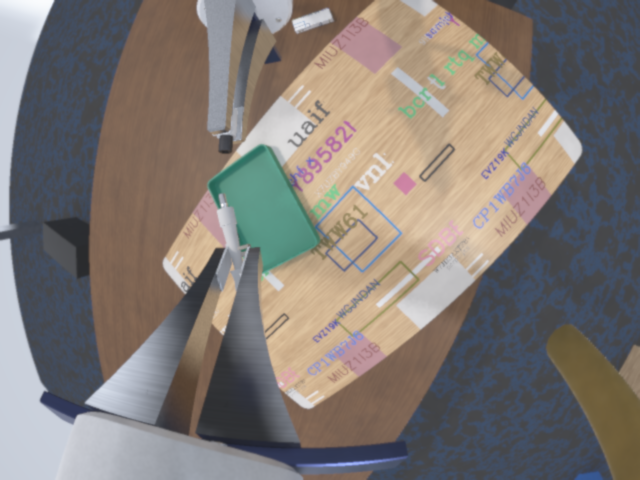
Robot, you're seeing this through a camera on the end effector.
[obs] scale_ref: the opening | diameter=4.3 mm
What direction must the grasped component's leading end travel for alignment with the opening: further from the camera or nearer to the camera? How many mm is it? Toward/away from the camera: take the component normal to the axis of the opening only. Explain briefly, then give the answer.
Tip at [221, 194], opening at [225, 152]
Gap along the axis ≈ 26.8 mm
Pushed straight in, it lands at [224, 150]
Its miss has a component of 2.1 px nearer to the camera
Scale that way ≈ 0.55 px/mm
Offset = 2.1 / 0.55 = 3.8 mm
So: Further, 3.8 mm

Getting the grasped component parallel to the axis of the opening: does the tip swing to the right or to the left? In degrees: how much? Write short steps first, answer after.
Tip at [221, 194]
30 mm back along its center line: [233, 245]
If it were straight, that would be at [221, 247]
The difference has a component of 12.4 px to the right
At about 1.77 px/mm, that's 12.4 / 1.77 = 7.0 mm
Its tail end leans asin(7.0 / 30) = 13° that way, so its tip points to the left
So: Right, 13°

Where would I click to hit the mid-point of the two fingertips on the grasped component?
[239, 254]

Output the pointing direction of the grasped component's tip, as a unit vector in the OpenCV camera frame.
[-0.26, -0.96, 0.05]
